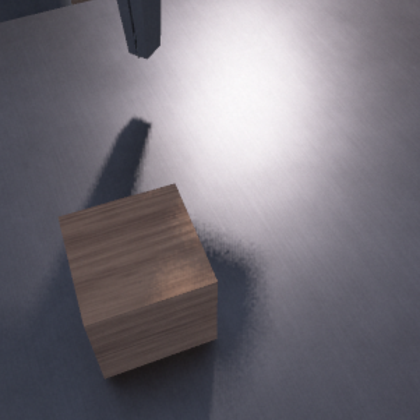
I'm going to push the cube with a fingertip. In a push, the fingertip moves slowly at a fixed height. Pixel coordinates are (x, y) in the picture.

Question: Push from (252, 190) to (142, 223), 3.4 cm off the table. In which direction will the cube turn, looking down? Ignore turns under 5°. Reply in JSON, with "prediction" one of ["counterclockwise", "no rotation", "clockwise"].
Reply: {"prediction": "counterclockwise"}

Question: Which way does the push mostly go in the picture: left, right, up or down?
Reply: left
